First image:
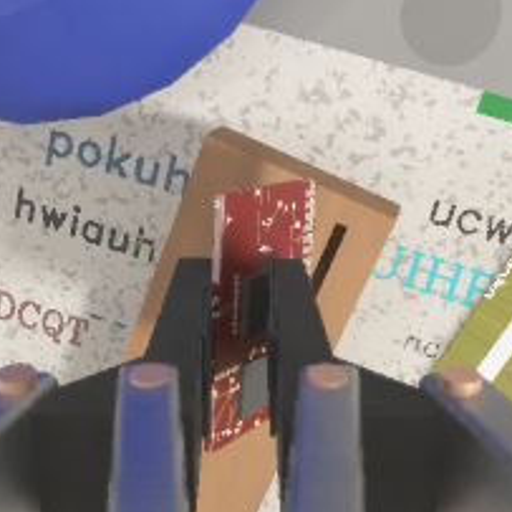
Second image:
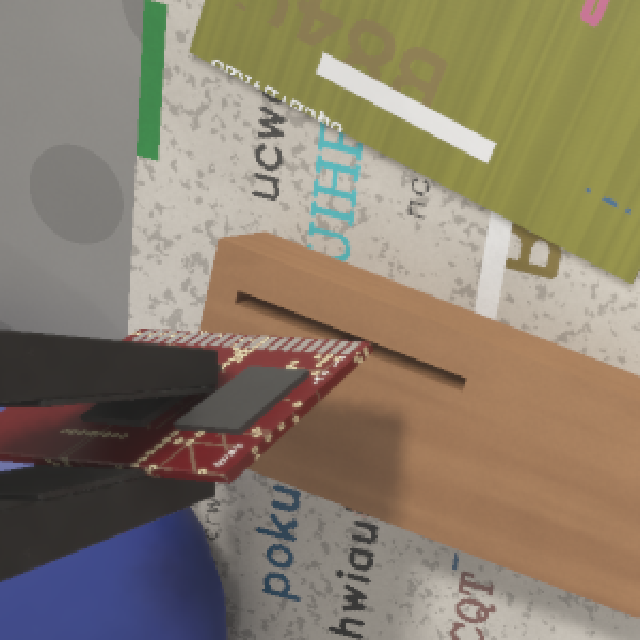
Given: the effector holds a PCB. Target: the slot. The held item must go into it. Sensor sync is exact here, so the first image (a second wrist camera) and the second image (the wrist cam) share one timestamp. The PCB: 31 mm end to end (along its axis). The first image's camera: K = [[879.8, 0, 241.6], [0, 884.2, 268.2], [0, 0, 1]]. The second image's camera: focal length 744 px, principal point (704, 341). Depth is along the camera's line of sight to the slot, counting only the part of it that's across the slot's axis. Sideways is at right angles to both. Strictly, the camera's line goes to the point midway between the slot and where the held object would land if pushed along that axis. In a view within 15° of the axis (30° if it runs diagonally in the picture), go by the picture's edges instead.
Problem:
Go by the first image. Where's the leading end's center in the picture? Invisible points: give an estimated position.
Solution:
(305, 290)
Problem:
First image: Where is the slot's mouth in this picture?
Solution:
(300, 317)
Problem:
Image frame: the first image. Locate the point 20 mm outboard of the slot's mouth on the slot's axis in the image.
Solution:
(278, 357)
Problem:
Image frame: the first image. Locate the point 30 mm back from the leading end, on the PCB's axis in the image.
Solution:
(216, 325)
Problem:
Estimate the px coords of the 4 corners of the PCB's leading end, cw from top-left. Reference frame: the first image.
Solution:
(309, 178), (317, 179), (302, 397), (294, 395)
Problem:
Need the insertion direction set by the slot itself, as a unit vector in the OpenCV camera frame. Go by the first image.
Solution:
[0.24, -0.29, 0.93]
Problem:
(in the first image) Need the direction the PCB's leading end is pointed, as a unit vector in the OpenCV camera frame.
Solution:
[0.51, -0.15, 0.85]
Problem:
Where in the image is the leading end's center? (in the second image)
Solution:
(255, 338)
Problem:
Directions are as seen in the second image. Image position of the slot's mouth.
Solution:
(350, 341)
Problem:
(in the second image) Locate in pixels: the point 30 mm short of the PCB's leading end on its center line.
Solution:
(86, 460)
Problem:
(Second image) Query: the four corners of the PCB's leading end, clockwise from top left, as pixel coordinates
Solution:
(143, 327), (370, 341), (373, 350), (147, 336)
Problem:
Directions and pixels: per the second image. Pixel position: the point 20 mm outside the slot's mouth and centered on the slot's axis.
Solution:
(276, 373)
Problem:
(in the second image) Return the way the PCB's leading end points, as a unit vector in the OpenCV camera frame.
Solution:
[0.17, -0.50, 0.85]
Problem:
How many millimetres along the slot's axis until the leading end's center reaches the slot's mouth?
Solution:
10.5 mm
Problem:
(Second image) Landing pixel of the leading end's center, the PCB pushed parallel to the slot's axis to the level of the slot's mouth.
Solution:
(296, 324)
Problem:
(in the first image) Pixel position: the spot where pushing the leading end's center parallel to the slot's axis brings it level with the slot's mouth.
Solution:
(315, 273)
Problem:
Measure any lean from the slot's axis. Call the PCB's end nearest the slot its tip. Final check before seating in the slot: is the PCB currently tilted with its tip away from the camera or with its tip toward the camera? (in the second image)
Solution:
It is tilted with its tip 12° toward the camera.
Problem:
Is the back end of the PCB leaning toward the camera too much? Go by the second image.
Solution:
No
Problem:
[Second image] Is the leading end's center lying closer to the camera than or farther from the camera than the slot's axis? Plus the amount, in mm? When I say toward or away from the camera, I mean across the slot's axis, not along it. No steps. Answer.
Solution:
farther, 7.8 mm
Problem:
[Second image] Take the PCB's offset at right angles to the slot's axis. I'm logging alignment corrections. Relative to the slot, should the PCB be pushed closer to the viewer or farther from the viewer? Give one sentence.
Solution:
It should be pushed closer to the viewer.
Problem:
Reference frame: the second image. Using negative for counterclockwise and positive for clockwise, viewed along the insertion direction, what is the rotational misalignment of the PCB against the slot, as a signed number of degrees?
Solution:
-21°
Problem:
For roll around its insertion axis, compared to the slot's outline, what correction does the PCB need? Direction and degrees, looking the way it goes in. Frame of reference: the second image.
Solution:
Clockwise 21°
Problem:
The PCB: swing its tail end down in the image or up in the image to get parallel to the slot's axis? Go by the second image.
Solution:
up
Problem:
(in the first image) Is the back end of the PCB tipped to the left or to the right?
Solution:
left
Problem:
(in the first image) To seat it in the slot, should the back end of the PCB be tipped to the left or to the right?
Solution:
right
